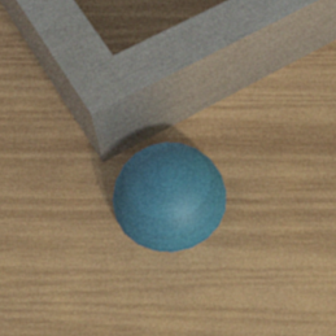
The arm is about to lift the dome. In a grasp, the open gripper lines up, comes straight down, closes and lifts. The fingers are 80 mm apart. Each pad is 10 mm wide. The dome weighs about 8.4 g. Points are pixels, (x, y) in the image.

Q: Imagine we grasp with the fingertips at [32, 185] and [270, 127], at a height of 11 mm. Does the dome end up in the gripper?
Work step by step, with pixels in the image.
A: Way in: clear.
The fingers overlap it by 7 mm from their tips.
They meet a corner or a slope.
That's too steep for friction to hold.
Answer: No.
